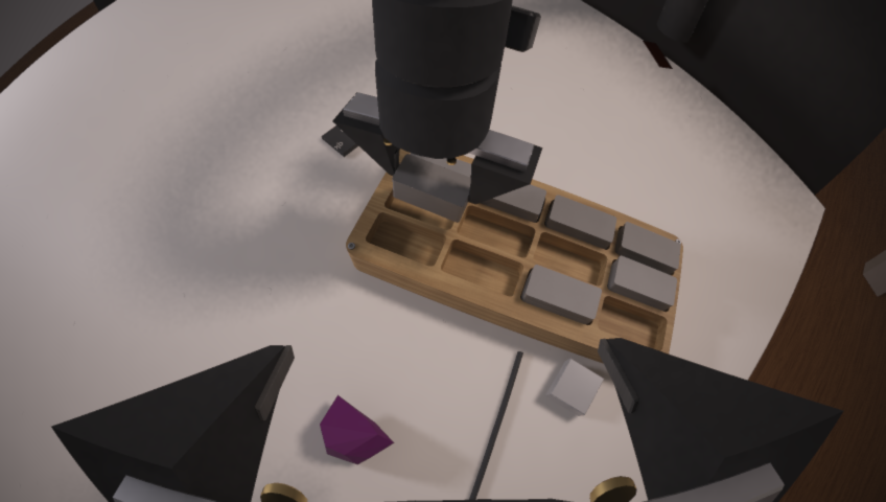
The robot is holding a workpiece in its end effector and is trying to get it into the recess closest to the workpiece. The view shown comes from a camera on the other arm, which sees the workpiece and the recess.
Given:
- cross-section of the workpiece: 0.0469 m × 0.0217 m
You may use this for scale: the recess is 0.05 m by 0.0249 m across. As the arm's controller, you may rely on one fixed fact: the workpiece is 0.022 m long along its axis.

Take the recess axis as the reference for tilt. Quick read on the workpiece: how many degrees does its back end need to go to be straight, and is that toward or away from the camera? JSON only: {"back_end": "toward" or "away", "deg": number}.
{"back_end": "away", "deg": 4.3}
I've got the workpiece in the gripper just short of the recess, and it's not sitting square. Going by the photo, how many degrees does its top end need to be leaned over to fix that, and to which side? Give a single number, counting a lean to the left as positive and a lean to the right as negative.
3.2°
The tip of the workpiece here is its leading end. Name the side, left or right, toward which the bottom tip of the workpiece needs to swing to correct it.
right
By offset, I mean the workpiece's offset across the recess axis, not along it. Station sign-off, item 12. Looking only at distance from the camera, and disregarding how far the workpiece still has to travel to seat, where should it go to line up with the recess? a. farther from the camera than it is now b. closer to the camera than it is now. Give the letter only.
a
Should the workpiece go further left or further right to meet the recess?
left
